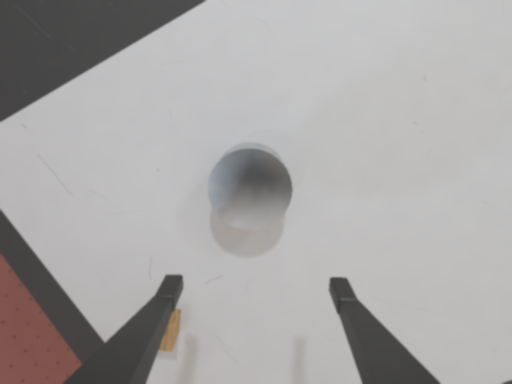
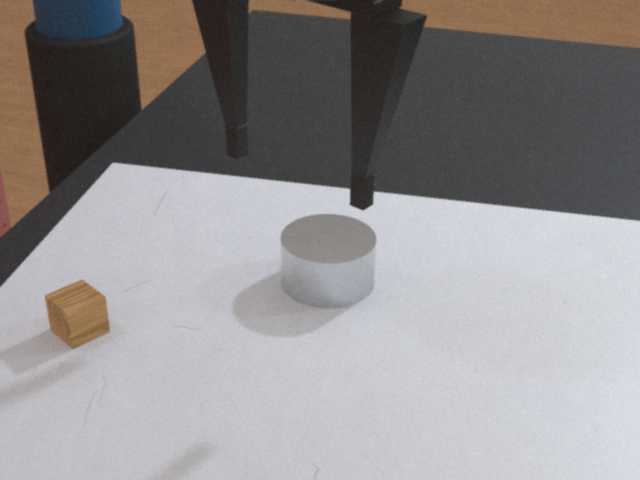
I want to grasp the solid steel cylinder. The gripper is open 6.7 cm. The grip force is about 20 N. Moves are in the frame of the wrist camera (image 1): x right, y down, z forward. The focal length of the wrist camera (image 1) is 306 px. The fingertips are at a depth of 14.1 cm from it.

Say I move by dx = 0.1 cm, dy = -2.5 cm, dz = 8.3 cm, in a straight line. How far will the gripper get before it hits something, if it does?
About 7.5 cm

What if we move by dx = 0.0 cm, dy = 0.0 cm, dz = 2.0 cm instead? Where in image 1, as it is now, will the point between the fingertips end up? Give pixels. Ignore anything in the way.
(256, 271)

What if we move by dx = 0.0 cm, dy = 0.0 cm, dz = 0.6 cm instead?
(256, 279)
